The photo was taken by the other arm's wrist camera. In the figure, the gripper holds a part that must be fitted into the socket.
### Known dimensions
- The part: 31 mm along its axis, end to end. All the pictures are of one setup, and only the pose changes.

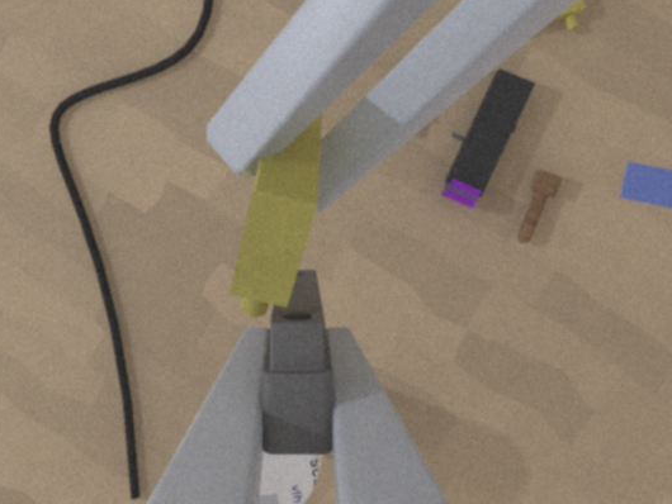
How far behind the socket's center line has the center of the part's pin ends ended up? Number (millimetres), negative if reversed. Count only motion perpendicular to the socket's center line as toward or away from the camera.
-2.5
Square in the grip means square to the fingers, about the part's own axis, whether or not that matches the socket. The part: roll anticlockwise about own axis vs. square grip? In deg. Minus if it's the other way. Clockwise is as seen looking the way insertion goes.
31
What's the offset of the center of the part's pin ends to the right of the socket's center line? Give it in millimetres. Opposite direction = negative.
-7.1
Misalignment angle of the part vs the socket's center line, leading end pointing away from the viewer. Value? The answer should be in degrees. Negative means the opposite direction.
31
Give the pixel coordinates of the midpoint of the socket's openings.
[297, 291]
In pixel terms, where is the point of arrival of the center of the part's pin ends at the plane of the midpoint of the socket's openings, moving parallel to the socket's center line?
[266, 293]

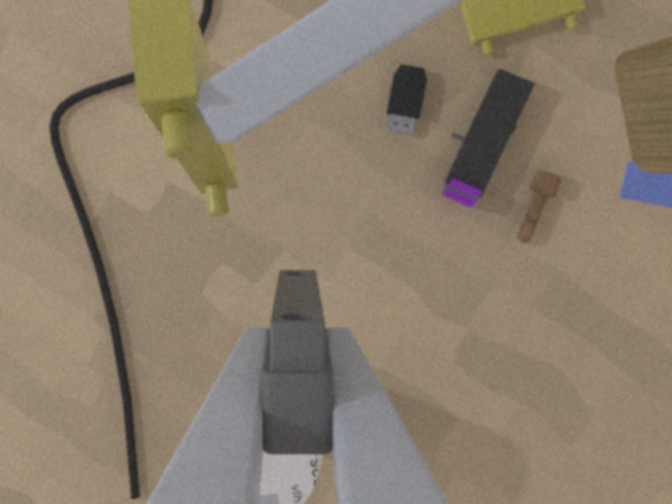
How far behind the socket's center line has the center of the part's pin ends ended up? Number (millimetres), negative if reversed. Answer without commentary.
-5.9
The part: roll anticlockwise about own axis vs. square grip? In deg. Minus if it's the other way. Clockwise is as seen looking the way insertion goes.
-18
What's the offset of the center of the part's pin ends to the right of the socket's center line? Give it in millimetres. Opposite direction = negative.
-20.8
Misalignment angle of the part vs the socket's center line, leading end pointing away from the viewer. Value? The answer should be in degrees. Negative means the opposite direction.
-19
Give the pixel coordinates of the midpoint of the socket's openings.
[297, 291]
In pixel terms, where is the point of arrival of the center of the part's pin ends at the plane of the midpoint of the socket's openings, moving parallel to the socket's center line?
[203, 298]

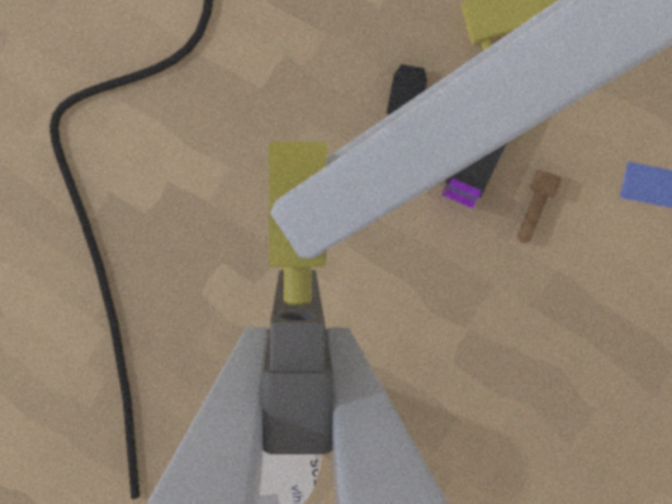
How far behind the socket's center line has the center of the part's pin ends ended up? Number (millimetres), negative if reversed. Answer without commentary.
0.0
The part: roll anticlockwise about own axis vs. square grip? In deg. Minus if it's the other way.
0
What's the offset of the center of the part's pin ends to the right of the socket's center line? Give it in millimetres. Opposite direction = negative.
0.0
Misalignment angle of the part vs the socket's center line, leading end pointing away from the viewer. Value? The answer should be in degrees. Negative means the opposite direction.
0
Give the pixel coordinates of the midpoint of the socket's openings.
[297, 291]
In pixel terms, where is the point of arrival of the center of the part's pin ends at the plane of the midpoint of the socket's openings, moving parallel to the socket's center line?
[297, 291]

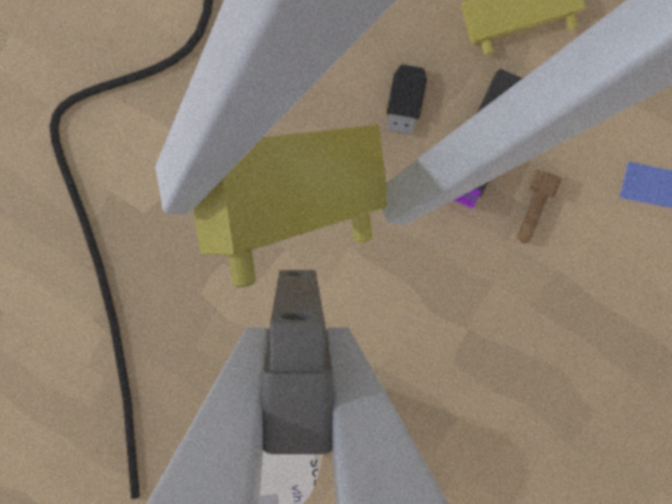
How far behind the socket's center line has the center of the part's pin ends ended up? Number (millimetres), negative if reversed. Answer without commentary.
7.8
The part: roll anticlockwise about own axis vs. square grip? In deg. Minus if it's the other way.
11
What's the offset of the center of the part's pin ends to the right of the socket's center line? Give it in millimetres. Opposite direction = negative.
3.2
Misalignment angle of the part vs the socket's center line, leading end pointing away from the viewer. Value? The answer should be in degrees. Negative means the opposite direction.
2
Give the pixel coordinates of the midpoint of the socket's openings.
[297, 291]
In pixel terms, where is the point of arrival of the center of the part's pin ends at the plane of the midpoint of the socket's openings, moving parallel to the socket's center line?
[311, 284]

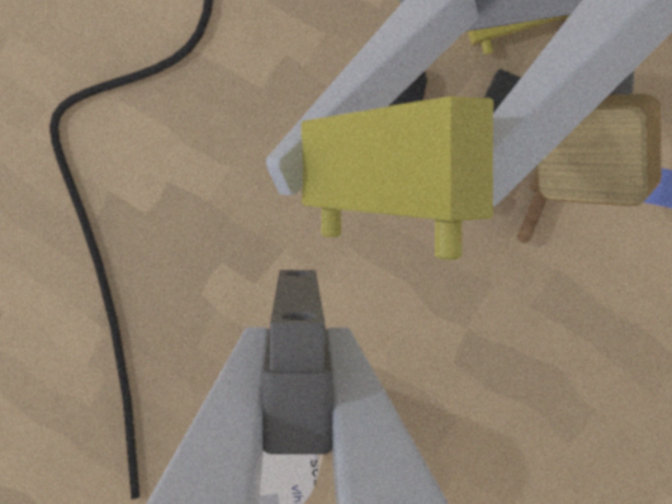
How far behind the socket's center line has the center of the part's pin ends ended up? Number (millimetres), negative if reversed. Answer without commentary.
1.6
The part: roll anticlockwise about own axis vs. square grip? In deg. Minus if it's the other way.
-19
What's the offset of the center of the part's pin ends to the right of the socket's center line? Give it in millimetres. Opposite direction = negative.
19.0
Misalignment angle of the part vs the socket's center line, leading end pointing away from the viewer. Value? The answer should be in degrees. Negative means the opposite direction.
0
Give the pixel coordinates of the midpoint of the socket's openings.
[297, 291]
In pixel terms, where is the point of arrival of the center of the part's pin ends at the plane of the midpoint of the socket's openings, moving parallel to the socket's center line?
[381, 290]

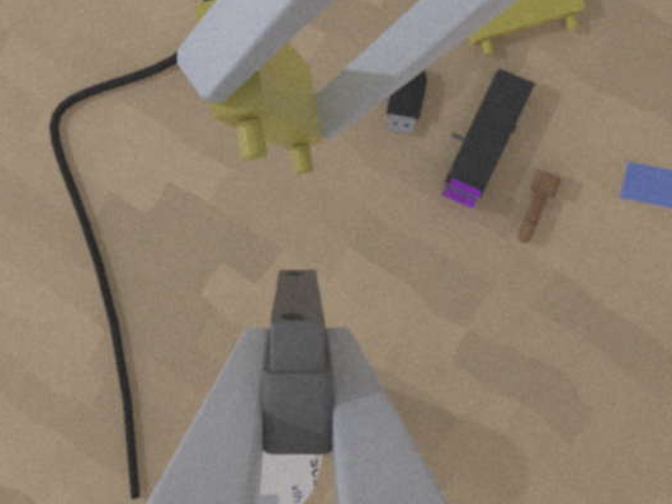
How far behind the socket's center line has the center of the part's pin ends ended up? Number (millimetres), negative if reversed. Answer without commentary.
3.5
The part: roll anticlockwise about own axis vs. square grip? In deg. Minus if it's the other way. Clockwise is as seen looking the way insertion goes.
8
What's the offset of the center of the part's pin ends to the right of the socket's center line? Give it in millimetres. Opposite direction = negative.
-3.1
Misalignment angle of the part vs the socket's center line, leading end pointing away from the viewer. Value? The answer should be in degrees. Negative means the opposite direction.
-7
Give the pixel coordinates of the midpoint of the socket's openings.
[297, 291]
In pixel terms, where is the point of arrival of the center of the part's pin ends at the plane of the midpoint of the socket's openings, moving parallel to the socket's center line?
[284, 288]

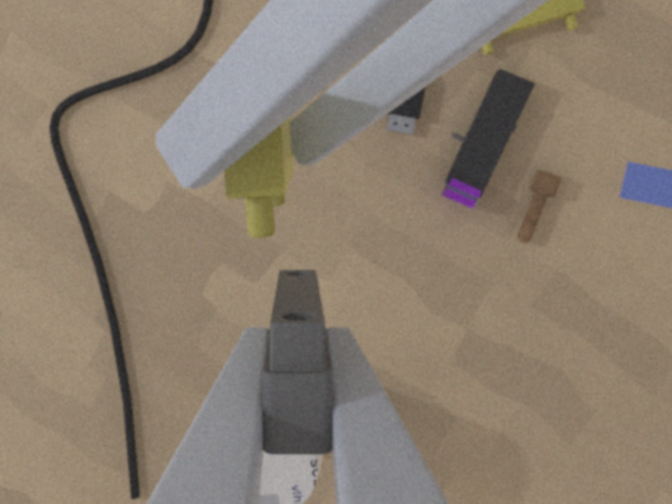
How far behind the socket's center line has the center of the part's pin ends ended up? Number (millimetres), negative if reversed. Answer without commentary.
-1.9
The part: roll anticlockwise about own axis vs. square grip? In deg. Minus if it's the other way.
23
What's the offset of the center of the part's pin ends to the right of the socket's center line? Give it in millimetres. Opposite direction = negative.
-6.2
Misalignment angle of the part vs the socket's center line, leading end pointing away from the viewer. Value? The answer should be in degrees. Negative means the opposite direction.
3
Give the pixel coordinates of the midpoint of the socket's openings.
[297, 291]
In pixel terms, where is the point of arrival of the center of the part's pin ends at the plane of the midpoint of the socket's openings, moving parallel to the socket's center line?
[270, 293]
